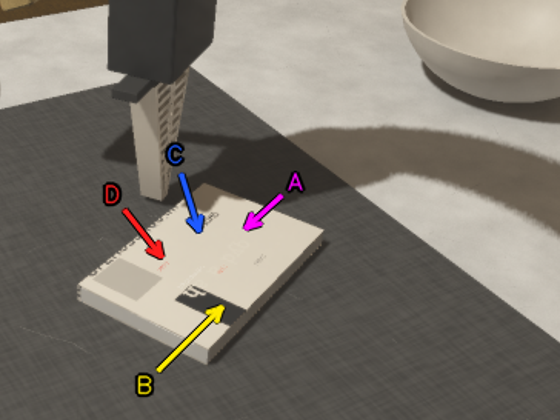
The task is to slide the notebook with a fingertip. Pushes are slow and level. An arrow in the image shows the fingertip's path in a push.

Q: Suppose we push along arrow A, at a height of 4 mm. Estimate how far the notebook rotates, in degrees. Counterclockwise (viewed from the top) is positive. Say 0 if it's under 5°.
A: 0
